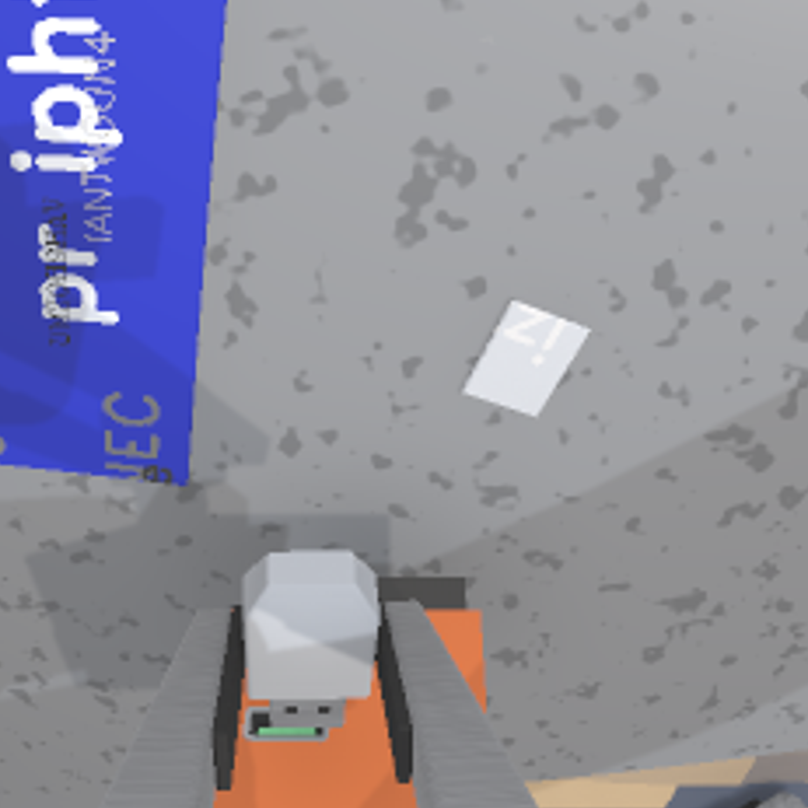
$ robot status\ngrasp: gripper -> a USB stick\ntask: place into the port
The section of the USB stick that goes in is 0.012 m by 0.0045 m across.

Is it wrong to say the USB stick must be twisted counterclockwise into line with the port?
Yes

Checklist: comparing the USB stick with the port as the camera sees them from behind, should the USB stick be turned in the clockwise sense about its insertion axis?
Yes

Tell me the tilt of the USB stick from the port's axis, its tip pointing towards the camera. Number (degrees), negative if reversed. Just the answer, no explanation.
-1

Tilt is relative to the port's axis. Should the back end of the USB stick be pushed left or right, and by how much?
Left, 4°

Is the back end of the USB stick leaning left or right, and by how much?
Right, 4°
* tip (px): [306, 717]
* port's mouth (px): [286, 724]
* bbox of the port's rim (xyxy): [248, 711, 324, 737]
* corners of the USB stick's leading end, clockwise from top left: [270, 706], [342, 705], [343, 728], [270, 729]
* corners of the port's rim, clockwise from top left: [251, 711], [324, 712], [322, 737], [248, 735]
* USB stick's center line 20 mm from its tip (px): [309, 644]
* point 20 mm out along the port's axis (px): [277, 652]
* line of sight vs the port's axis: 33 degrees
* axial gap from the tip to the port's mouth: 1.5 mm
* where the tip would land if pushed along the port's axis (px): [307, 721]
